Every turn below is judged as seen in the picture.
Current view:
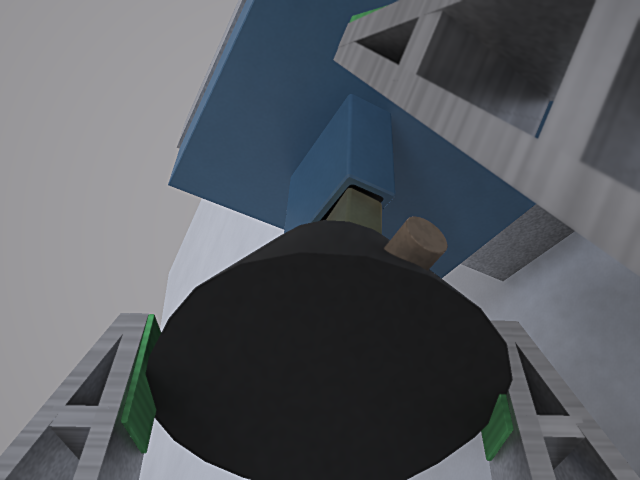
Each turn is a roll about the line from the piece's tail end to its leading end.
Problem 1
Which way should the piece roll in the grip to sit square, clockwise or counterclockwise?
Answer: counterclockwise
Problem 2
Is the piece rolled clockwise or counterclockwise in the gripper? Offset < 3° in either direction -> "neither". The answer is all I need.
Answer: clockwise
